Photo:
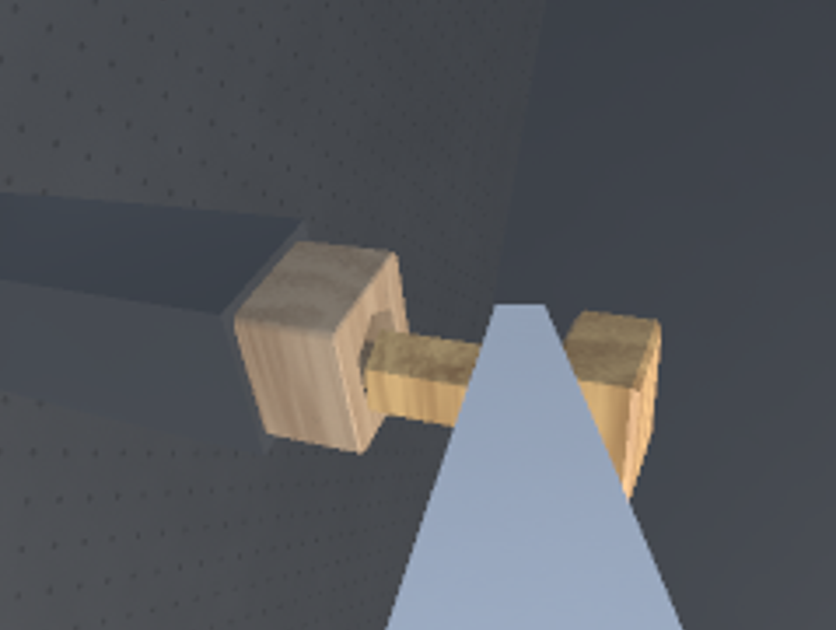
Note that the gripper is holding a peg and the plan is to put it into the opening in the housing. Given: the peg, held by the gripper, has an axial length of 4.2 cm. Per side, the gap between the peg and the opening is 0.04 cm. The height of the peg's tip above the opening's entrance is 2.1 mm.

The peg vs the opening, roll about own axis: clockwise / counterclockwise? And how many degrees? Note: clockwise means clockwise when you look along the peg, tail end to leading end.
clockwise, 11°
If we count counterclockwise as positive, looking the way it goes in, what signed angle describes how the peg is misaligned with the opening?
-11°
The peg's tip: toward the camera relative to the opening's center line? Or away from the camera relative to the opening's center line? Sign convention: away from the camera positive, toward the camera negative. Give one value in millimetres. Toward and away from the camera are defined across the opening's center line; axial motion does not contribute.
-1.9
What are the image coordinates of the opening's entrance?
(379, 352)
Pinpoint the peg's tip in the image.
(383, 370)
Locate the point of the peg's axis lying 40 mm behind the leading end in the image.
(632, 412)
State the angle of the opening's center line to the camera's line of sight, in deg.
67°
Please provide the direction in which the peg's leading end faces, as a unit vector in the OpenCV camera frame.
[-0.95, -0.15, 0.26]
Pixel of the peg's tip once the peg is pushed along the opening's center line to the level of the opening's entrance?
(371, 368)
